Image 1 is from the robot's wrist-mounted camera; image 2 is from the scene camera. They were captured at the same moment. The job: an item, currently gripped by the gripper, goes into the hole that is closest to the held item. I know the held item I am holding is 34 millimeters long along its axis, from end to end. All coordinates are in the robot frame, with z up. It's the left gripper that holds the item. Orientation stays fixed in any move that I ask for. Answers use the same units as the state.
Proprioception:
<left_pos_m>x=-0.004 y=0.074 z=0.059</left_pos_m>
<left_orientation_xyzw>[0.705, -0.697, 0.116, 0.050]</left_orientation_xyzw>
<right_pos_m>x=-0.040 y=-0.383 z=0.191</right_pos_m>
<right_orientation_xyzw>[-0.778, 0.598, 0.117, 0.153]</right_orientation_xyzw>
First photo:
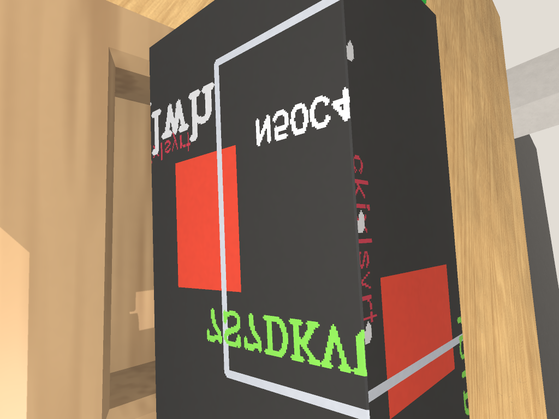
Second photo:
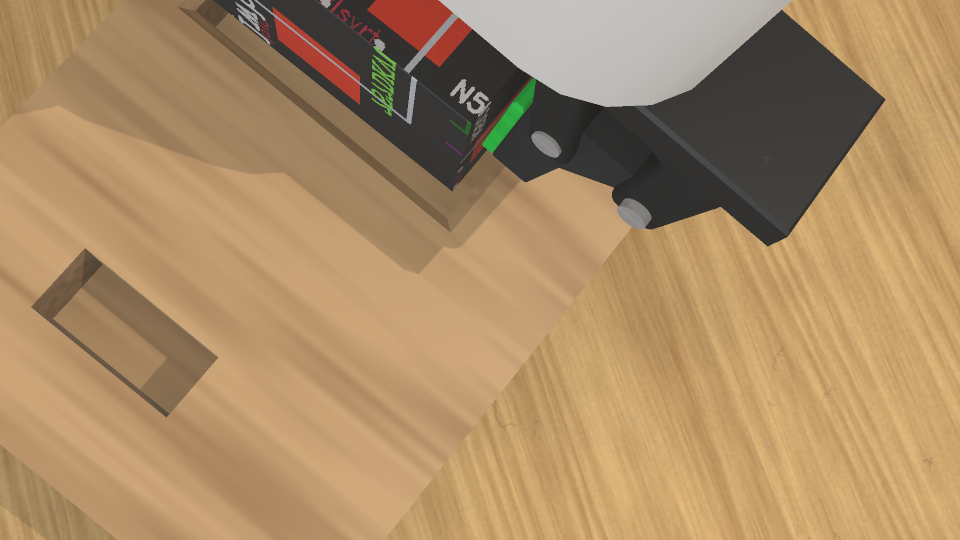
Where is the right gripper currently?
x=-0.040 y=-0.383 z=0.191
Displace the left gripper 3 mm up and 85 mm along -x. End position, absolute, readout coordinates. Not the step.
x=-0.089 y=0.074 z=0.062
